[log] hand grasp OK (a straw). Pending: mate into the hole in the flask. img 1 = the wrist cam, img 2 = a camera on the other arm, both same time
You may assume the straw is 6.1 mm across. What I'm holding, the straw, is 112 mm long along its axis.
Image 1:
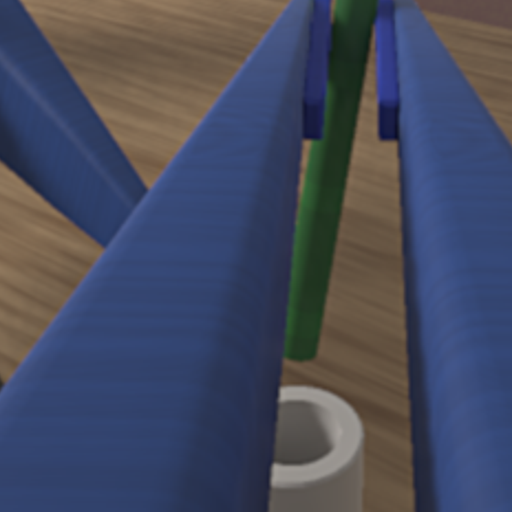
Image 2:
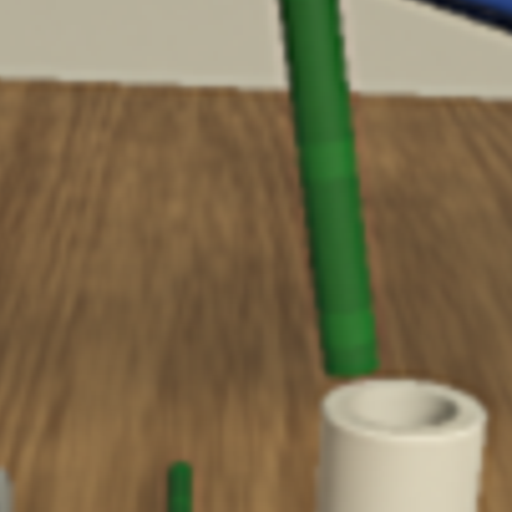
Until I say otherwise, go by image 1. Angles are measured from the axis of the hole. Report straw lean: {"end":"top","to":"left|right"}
{"end":"top","to":"right"}

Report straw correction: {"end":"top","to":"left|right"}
{"end":"top","to":"left"}

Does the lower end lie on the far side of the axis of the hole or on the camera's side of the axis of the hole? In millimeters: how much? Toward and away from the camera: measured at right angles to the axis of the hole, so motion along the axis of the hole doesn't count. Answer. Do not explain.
Far side, 8.2 mm

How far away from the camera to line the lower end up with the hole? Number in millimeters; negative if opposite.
-8.2

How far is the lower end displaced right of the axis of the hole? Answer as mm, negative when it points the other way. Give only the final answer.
0.1

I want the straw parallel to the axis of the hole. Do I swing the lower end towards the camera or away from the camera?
Away

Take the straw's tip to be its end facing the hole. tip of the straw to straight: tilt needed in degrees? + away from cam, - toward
+5°

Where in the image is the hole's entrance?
(294, 431)

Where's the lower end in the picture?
(296, 349)

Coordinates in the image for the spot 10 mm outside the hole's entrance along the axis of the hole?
(295, 360)

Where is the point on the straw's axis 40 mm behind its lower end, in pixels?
(345, 69)

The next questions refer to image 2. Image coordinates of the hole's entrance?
(403, 406)

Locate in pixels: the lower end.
(351, 369)

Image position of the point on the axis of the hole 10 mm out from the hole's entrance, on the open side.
(410, 321)

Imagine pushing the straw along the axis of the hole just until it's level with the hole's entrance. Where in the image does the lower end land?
(348, 421)

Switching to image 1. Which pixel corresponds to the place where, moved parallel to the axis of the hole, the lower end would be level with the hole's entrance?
(295, 389)

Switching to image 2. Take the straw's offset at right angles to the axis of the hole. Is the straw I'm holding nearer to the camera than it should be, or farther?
It's nearer than it should be.
